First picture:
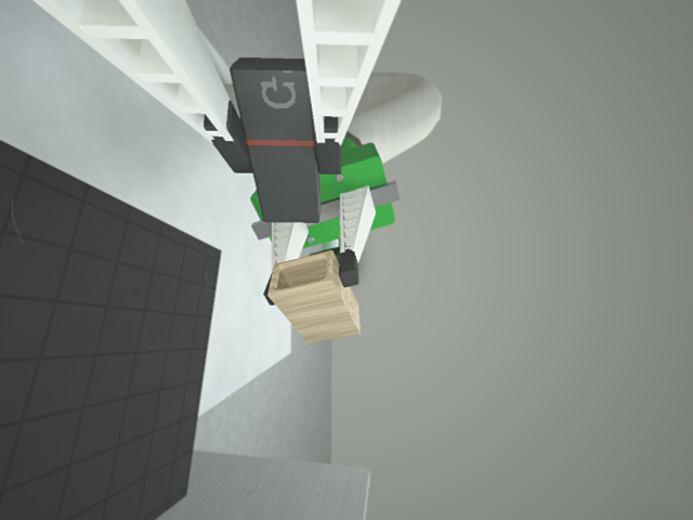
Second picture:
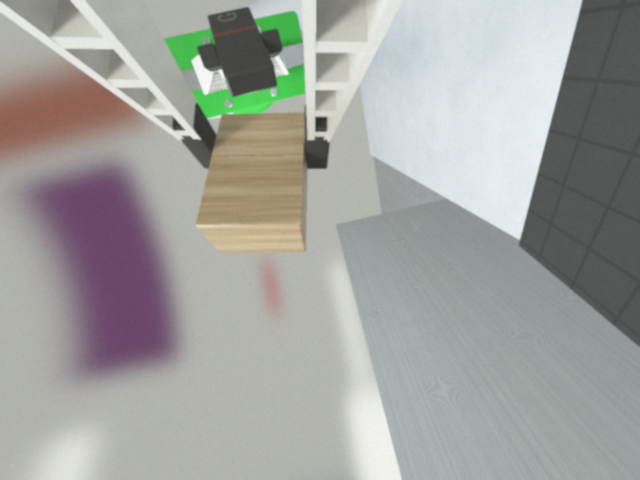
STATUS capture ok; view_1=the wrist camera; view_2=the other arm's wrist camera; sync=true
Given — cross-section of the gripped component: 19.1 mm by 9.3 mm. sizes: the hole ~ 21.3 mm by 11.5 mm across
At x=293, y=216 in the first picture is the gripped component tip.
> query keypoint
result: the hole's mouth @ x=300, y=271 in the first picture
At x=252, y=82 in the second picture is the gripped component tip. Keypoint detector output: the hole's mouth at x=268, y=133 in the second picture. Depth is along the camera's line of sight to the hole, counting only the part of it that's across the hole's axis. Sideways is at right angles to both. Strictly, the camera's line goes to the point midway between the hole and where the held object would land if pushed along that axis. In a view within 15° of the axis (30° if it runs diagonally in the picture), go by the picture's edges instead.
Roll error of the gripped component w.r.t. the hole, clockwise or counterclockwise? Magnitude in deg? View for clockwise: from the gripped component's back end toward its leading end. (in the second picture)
clockwise, 1°
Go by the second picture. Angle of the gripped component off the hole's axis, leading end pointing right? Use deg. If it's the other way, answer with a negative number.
17
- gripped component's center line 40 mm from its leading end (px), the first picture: x=276, y=86
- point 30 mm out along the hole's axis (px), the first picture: x=264, y=214
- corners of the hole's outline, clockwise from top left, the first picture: x=278, y=266, x=325, y=255, x=324, y=276, x=274, y=287
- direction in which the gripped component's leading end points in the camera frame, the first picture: [-0.02, 0.71, 0.71]
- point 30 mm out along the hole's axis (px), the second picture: x=274, y=79
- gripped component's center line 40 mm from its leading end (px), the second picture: x=233, y=28
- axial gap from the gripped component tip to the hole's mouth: 24.6 mm
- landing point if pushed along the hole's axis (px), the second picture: x=244, y=127
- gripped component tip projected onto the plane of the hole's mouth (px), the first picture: x=318, y=262
